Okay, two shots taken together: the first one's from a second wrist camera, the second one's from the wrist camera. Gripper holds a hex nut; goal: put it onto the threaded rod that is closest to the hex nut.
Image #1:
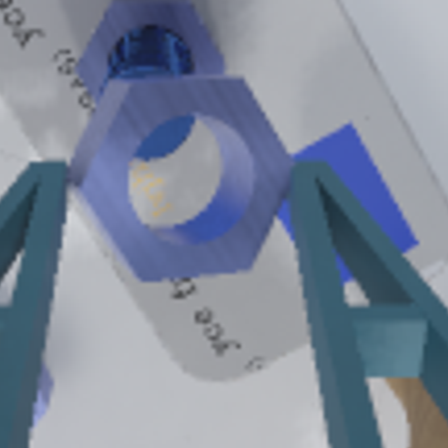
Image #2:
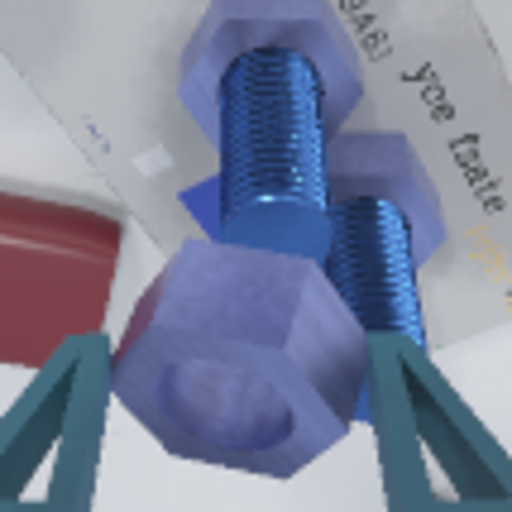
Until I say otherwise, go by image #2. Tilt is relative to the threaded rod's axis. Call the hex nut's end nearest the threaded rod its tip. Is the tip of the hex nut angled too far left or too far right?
Too far right

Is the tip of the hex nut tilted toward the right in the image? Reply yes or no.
yes

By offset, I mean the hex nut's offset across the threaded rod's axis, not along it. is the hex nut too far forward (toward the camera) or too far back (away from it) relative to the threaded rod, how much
too far forward, 2 mm

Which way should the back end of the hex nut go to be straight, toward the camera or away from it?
Toward the camera, by 9°.

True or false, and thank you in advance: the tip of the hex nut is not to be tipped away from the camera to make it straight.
False

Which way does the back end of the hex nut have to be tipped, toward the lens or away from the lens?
Toward the lens

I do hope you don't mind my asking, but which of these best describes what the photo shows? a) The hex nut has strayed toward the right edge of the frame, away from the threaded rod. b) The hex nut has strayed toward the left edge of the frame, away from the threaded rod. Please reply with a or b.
b

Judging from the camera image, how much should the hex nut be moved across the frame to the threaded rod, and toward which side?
2 mm toward the right
